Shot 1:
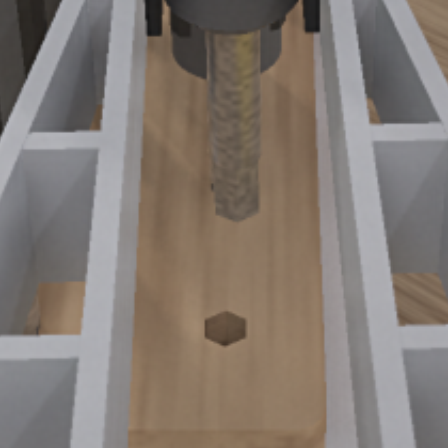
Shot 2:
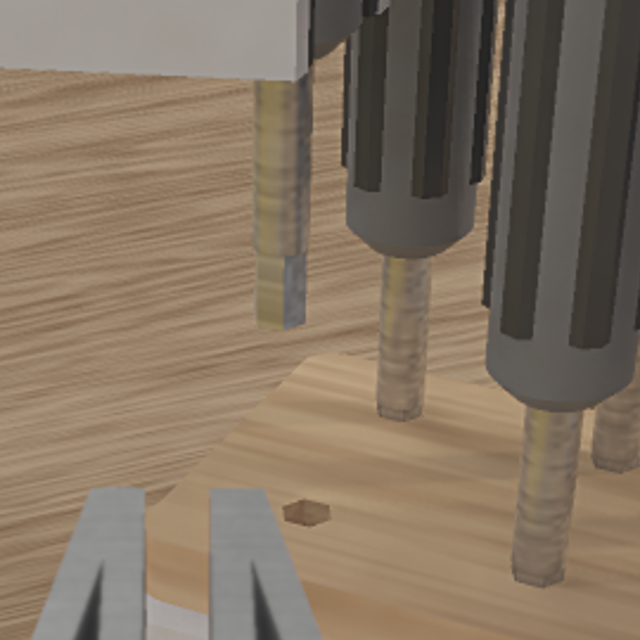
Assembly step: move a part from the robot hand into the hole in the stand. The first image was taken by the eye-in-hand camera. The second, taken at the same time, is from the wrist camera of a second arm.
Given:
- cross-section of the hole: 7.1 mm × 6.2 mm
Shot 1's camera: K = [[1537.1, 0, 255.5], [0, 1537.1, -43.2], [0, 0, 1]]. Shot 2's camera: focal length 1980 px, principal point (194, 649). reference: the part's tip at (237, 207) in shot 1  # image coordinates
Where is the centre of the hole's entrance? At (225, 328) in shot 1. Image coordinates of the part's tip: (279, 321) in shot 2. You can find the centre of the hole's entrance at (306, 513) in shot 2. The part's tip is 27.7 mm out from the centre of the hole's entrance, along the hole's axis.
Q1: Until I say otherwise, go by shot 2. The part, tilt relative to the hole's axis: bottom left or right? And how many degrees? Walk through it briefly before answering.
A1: Bottom at (279, 321)
20 mm back along its center line: (281, 164)
If it were straight, that would be at (281, 164)
The difference has a component of 0.0 px left
At about 8.64 px/mm, that's 0.0 / 8.64 = 0.0 mm
Its tail end leans asin(0.0 / 20) = 0° that way
So: 0 deg
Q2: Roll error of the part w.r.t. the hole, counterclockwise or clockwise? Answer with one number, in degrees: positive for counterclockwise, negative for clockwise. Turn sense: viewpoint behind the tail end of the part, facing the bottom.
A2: 2
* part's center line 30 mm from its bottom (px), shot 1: (233, 31)
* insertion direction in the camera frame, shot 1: [0.01, 0.83, 0.56]
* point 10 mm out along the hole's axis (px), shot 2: (308, 445)
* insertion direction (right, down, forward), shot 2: [0.01, 0.81, 0.58]
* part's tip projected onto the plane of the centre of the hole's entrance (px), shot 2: (276, 515)
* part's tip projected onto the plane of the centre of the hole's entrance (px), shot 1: (240, 345)
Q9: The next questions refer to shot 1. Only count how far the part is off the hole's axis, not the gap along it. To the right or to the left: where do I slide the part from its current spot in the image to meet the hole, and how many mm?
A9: To the left, 2.1 mm
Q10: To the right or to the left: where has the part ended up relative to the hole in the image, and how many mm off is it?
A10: To the right, 2.1 mm
